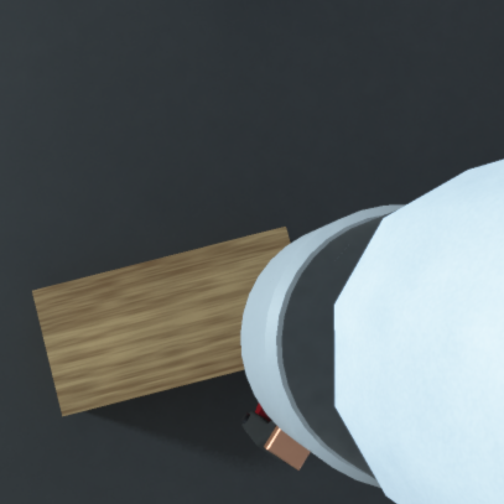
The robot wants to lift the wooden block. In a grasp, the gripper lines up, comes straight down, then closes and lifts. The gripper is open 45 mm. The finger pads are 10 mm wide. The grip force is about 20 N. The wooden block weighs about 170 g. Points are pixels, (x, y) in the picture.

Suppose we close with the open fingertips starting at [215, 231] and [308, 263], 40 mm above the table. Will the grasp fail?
Yes.
